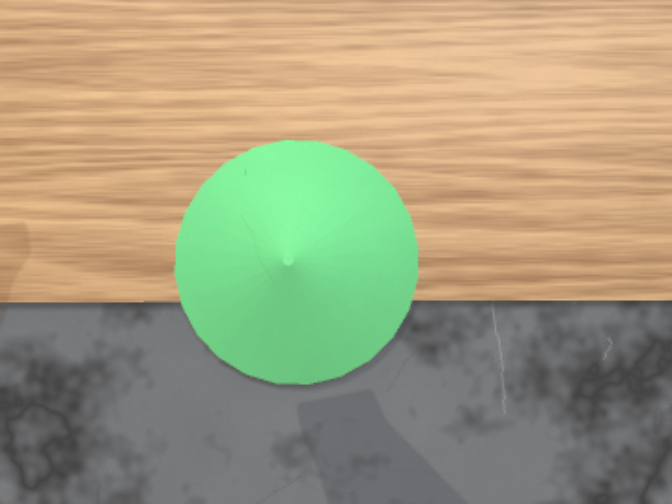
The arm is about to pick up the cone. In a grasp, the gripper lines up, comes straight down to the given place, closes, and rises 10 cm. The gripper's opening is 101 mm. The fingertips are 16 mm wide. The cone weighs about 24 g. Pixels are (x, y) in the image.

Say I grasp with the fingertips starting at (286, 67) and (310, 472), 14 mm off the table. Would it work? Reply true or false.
false
